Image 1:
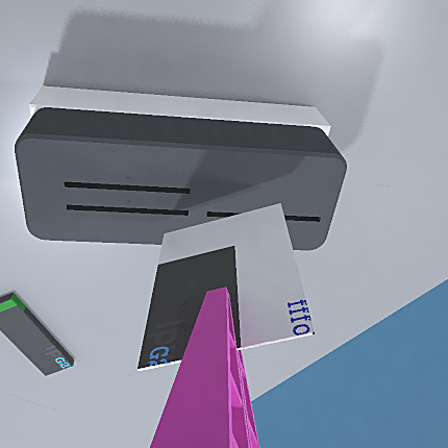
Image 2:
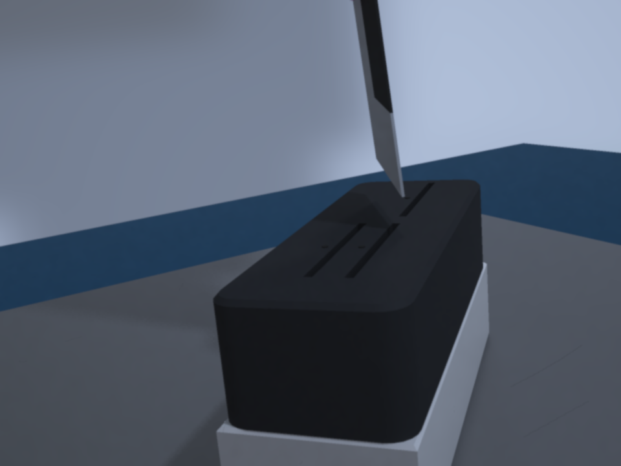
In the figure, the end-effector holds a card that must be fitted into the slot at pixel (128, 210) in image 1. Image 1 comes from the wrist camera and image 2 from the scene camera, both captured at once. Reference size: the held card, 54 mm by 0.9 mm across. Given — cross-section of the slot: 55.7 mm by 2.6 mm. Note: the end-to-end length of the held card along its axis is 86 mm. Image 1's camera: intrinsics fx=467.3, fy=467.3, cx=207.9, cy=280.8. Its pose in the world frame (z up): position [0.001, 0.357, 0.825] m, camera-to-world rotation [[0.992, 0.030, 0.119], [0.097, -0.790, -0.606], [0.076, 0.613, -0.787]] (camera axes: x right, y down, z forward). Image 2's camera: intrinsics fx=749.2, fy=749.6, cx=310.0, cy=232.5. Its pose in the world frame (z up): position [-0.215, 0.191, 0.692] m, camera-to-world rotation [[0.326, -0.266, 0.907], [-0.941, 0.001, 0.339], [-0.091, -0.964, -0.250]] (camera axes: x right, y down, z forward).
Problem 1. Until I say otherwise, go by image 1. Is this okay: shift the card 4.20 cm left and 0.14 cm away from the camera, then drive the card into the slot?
Not yet. Swing the card's rear end 5° right and 3° away from the camera, pivoting on its tip. Roll it 22° clockwise, as seen from its rear end. Then make that move, and slide it straight in.
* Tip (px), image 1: (221, 219)
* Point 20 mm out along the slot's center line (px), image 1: (125, 233)
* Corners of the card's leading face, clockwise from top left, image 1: (166, 232), (277, 203), (278, 205), (167, 234)
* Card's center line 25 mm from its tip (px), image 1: (221, 247)
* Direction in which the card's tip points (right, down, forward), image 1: [0.02, -0.57, 0.82]
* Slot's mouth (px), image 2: (375, 247)
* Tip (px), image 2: (389, 176)
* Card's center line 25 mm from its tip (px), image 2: (378, 104)
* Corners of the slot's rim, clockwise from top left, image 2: (392, 223), (400, 223), (353, 277), (343, 277)
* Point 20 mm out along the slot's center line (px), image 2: (370, 180)
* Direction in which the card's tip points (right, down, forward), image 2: [0.17, 0.93, 0.32]
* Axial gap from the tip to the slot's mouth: 1.29 cm
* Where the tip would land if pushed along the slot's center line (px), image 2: (391, 213)
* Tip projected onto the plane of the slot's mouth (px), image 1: (218, 205)
